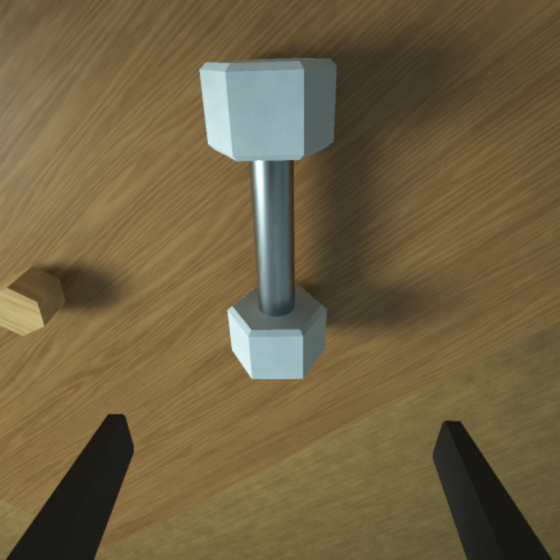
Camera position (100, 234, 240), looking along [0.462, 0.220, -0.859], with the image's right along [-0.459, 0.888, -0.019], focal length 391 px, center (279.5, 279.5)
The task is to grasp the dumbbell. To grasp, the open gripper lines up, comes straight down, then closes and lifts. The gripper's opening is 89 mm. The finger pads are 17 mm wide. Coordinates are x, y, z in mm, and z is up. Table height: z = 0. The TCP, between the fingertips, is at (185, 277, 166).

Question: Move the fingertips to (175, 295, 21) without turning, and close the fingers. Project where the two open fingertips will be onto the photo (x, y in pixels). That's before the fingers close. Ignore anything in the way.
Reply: (247, 229) and (394, 231)

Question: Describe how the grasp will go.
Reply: It's held firmly, and lifts cleanly.

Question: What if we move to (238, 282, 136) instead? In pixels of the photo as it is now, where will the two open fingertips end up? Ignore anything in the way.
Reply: (132, 446) and (343, 451)

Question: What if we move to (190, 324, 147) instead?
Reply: (268, 436) and (514, 441)

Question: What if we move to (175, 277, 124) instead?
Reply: (177, 318) and (418, 322)

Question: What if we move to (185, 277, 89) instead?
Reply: (186, 289) and (381, 292)

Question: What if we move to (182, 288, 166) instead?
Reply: (169, 437) and (474, 444)

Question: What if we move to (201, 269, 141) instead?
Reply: (120, 390) and (368, 395)
